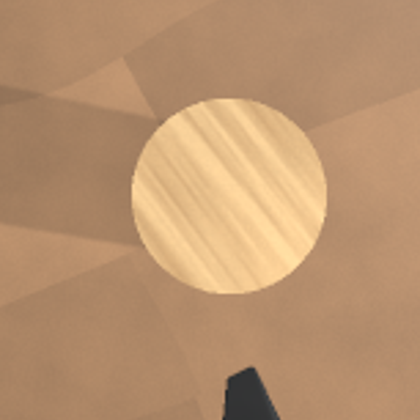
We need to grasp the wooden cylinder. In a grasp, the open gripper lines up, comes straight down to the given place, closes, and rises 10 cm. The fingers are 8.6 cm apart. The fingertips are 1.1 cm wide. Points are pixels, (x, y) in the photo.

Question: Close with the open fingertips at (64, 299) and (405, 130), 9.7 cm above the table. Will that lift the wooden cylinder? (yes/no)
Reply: yes
